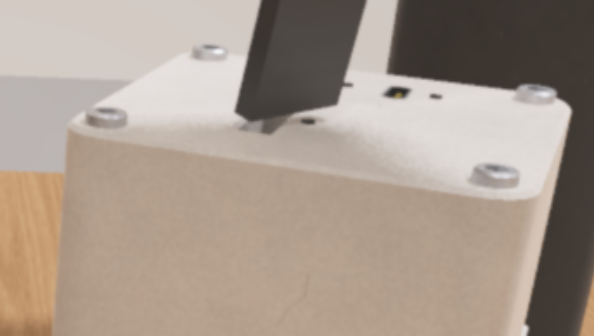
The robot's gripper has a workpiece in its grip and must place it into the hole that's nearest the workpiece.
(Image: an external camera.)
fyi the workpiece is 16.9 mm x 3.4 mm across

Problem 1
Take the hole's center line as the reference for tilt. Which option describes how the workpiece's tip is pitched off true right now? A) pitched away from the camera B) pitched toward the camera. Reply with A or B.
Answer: A

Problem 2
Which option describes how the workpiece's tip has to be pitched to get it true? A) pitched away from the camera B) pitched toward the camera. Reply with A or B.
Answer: B

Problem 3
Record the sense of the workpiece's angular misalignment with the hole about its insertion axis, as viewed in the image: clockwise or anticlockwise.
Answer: clockwise

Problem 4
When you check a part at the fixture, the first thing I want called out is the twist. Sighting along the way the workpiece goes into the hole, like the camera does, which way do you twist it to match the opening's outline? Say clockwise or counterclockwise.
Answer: counterclockwise

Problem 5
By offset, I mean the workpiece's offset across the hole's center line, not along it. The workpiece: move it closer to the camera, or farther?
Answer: Farther

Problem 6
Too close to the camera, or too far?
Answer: Too close.

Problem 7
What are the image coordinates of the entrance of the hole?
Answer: (267, 117)

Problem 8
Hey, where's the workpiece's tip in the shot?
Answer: (286, 109)

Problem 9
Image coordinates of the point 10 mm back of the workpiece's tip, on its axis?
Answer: (304, 41)

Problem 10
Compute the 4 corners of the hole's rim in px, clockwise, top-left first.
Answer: (233, 128), (266, 101), (298, 106), (268, 133)

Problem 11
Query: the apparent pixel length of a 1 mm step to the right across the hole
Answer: 7.2

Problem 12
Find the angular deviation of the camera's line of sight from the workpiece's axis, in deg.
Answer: 68°

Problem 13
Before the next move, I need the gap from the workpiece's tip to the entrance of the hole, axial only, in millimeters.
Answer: 2 mm

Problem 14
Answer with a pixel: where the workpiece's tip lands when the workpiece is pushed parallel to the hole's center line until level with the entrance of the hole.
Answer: (284, 123)

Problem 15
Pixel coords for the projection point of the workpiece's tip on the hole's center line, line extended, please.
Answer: (269, 103)
